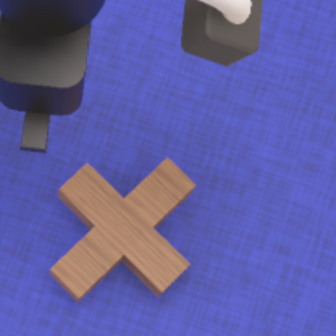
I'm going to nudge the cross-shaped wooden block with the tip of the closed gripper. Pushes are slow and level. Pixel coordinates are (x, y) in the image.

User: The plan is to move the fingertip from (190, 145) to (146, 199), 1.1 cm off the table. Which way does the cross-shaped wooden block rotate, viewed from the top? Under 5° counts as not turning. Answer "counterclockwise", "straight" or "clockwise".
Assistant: straight
